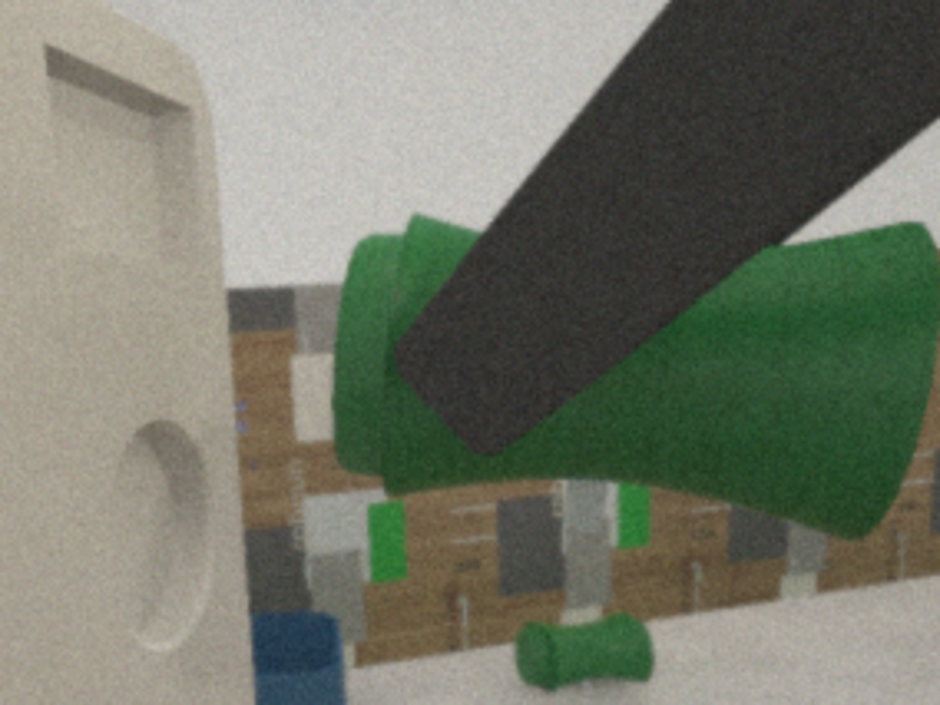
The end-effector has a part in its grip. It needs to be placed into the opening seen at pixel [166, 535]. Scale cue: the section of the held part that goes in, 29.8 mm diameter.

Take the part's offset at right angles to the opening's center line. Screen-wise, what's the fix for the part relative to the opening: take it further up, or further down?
Take it further down on the screen.

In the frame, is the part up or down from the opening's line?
It's up from the line in the frame.

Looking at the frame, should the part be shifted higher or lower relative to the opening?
Lower

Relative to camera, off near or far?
Near

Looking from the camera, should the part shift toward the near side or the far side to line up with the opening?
Far side

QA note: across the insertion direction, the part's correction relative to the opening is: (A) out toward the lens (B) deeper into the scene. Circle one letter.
B

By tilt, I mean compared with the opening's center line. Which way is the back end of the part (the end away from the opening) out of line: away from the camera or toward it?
Away from the camera

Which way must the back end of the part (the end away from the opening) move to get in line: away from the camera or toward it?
Toward it

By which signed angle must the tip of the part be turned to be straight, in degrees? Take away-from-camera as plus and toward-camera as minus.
+8°

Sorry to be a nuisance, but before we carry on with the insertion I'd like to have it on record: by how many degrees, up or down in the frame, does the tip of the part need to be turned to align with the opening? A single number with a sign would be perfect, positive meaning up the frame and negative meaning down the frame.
-7°

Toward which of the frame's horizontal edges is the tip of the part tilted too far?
Toward the top edge
